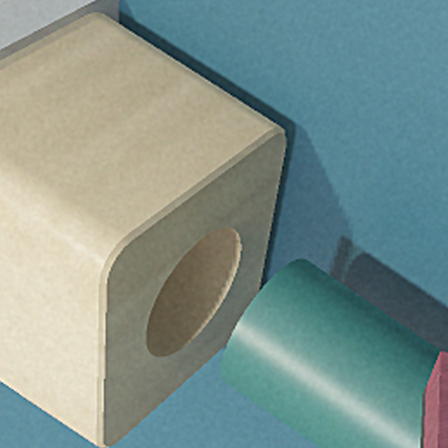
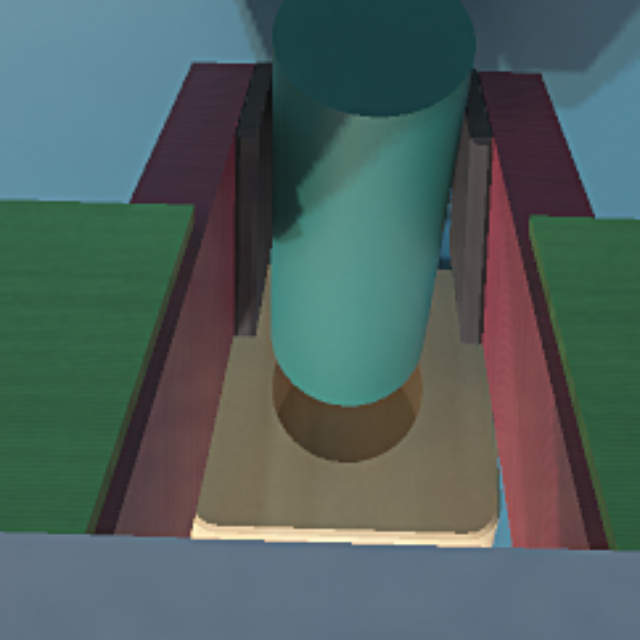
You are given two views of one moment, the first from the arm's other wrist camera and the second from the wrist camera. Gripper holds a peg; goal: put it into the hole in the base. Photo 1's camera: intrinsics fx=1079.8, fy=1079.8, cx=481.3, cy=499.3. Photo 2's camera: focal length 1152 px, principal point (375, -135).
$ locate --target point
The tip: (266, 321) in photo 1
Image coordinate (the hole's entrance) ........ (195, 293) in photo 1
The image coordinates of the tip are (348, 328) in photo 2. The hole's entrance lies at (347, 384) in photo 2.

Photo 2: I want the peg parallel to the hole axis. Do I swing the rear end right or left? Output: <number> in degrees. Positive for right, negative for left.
-2
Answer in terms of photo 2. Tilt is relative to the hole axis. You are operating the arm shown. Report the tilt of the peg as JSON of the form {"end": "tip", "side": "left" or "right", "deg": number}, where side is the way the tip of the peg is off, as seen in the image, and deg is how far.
{"end": "tip", "side": "left", "deg": 2}
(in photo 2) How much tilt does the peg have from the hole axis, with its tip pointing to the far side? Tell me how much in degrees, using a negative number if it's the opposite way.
0
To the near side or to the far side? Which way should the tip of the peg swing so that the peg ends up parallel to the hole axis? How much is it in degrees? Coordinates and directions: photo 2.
0°
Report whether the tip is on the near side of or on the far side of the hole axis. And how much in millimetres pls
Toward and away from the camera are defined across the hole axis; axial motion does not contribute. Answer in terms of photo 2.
2.4 mm to the far side
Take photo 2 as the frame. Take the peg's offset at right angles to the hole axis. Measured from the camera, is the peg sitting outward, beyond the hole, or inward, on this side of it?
Outward
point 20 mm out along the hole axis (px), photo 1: (323, 377)
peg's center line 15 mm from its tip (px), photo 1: (361, 386)
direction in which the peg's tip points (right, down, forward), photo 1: [-0.82, -0.56, 0.04]
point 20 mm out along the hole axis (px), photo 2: (350, 302)
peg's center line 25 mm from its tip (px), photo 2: (358, 214)
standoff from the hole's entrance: 9.4 mm
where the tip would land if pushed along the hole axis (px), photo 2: (346, 365)
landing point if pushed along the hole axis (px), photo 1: (206, 282)
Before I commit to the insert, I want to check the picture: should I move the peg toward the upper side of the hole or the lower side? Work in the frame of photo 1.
Move it toward the lower side in the picture.
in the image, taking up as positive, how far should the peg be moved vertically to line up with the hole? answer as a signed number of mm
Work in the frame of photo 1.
-2.0 mm
